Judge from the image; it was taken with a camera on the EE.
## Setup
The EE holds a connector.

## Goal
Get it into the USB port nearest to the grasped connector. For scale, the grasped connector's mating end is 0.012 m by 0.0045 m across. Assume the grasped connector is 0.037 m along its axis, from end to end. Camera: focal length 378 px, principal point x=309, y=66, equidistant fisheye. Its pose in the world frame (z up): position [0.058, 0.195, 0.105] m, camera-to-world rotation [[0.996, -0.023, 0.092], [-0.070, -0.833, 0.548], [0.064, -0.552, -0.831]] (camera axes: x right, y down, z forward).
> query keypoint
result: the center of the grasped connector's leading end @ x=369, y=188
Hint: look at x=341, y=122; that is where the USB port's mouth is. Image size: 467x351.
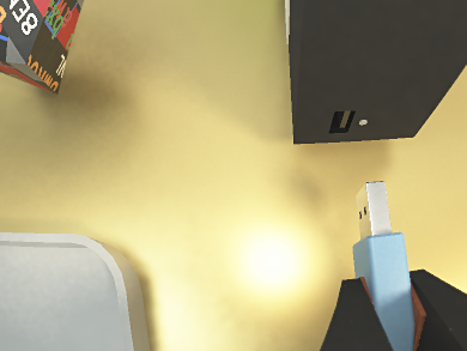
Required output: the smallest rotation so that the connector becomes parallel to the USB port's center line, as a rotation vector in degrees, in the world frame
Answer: [0, 0, 0]

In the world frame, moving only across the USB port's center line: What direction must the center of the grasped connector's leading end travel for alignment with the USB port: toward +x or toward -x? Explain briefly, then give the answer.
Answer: Move to the right ≈ -4.5 mm, along [0.98, 0.00, 0.21]
Move further from the camera ≈ -3.5 mm, along [0.21, 0.00, -0.98]
x: -4.5 × 0.98 + -3.5 × 0.21 = -5.1 mm
Final answer: -x

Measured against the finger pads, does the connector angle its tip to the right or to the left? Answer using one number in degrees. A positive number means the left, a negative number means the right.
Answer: 0

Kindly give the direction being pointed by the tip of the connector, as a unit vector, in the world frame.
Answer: [0.00, 1.00, 0.01]

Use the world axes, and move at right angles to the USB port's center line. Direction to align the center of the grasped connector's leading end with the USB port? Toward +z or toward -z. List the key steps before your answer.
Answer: Move to the right ≈ -4.5 mm, along [0.98, 0.00, 0.21]
Move further from the camera ≈ -3.5 mm, along [0.21, 0.00, -0.98]
z: -4.5 × 0.21 + -3.5 × -0.98 = 2.5 mm
Final answer: +z

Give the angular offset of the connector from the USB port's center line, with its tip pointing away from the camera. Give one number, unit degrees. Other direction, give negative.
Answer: 0

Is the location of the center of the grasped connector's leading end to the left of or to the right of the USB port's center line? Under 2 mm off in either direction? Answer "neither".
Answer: Right

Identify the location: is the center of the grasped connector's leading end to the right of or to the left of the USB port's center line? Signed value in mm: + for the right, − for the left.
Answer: +4.5

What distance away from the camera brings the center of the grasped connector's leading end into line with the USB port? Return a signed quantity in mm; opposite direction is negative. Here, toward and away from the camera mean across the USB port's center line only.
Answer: -3.5

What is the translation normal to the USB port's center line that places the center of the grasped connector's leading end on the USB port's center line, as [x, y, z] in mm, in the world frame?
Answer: [-5.2, 0.0, 2.4]

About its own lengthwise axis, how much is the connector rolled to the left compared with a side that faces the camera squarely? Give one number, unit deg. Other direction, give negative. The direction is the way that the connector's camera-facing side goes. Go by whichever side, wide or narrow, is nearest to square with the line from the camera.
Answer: -14

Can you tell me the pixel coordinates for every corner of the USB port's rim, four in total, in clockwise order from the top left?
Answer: x=334, y=111, x=356, y=110, x=347, y=132, x=328, y=133

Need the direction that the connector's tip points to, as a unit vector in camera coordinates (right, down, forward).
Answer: [-0.07, -0.84, 0.54]

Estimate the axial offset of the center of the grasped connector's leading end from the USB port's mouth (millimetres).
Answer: 16.0 mm

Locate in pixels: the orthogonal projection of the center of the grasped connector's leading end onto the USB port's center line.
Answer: x=349, y=187

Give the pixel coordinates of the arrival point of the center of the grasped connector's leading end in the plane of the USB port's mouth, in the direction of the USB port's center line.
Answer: x=360, y=125
